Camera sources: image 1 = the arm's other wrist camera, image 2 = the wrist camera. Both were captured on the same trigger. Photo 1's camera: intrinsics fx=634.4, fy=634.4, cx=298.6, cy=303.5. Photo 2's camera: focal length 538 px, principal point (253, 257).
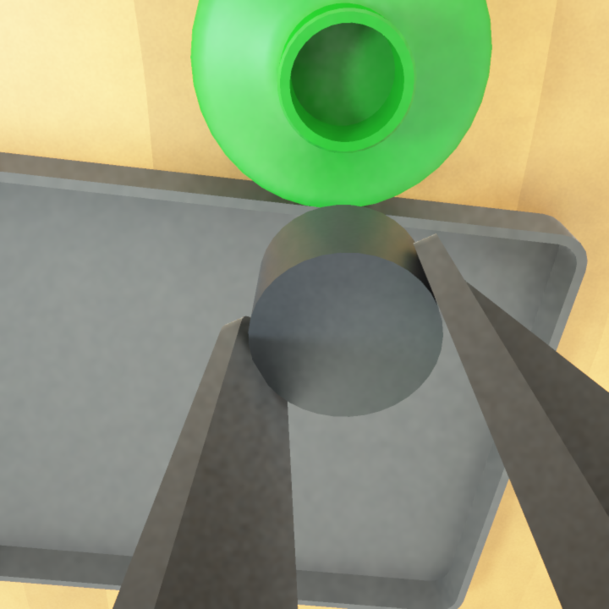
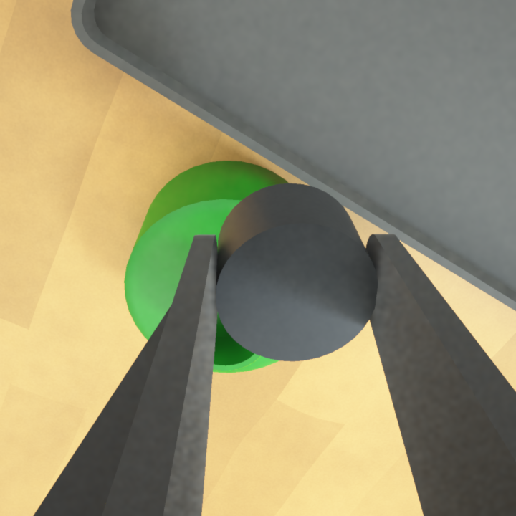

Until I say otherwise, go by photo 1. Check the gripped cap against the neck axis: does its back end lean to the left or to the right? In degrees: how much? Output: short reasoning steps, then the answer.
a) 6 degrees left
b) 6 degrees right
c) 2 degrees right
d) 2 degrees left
Leading end at (341, 282)
10 mm back along its center line: (343, 311)
If it were straight, that would be at (344, 310)
The difference has a component of 1.7 px to the left
At about 6.38 px/mm, that's 1.7 / 6.38 = 0.3 mm
Its back end leans asin(0.3 / 10) = 2° that way, so its leading end points to the right
So: d

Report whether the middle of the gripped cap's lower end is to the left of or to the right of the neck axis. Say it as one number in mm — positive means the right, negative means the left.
-6.5

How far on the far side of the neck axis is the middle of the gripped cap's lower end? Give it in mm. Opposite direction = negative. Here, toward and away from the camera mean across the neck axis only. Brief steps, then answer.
Photo 1: leading end at (341, 282), neck at (346, 84)
Photo 2: leading end at (286, 248), neck at (224, 336)
Let g be the gap along the axis, d the offset away from photo 1's camera, and s the offset to the right in photo 1
s ≈ -6.5 mm
In photo 1 it looks 29.7 mm out along the axis: 0.18 g + 0.97 d + 0.17 s = 29.7
In photo 2 it looks -18.3 mm out along the axis: 0.6 g - 0.79 d - 0.14 s = -18.3
Solving: g = 7.9 mm, d = 30.3 mm
So: 30.3
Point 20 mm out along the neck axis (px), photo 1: (356, 112)
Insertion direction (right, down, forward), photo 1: [0.01, -0.48, 0.88]
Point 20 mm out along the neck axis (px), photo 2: (221, 394)
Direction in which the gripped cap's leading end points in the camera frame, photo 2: [-0.04, -0.47, 0.88]
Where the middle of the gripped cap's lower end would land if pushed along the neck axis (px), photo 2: (284, 231)
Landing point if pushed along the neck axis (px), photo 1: (339, 262)

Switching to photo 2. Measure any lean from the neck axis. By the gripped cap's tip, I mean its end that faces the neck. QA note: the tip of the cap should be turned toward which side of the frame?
Right

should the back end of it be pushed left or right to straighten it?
left
